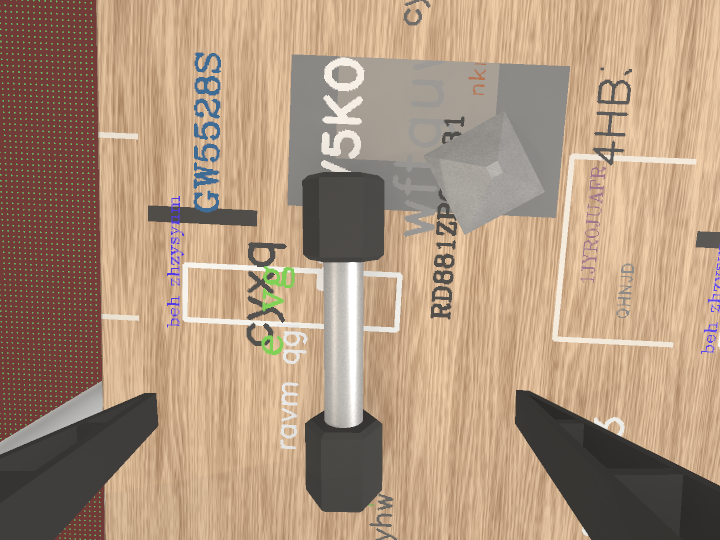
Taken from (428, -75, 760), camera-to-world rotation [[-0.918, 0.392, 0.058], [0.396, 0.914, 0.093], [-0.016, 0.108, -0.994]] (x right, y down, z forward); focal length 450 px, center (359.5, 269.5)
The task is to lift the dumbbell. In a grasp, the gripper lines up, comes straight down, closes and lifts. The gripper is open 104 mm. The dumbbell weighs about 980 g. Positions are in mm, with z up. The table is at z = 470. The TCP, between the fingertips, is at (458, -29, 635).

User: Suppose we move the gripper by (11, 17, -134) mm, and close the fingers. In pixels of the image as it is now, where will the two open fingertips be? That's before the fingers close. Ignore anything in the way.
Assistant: (258, 348) and (434, 346)

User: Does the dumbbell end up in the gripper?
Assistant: No
